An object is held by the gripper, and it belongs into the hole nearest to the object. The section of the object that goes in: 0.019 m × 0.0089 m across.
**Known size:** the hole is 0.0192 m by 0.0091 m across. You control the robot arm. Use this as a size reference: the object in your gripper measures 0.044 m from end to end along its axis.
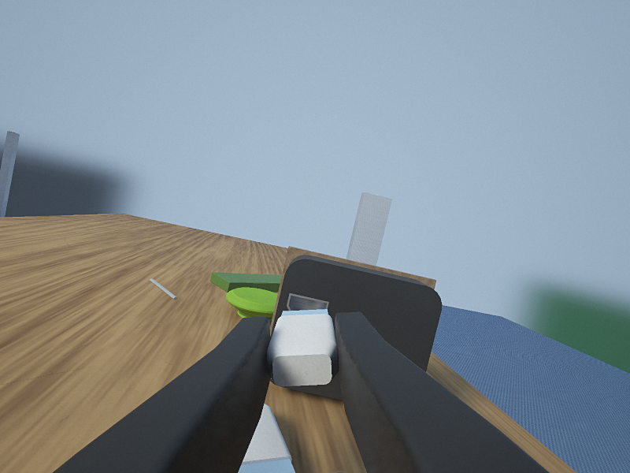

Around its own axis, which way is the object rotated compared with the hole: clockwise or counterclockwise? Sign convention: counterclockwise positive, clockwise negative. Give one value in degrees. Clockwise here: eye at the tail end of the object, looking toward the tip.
16
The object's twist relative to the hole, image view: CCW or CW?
CCW
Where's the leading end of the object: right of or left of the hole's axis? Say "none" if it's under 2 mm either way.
none
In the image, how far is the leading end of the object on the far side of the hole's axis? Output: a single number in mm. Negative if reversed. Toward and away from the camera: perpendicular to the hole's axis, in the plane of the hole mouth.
-3.0
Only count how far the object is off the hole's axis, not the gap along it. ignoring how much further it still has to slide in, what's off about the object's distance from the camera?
it's too close
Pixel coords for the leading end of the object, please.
[305, 320]
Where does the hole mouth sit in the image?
[306, 307]
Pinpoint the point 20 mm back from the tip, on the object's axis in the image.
[304, 338]
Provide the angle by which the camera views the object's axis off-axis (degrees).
18
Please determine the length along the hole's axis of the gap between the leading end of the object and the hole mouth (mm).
29.3
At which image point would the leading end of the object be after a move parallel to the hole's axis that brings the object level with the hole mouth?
[306, 302]
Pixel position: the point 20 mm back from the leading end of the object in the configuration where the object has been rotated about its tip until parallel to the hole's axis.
[304, 338]
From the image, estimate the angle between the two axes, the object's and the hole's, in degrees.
0
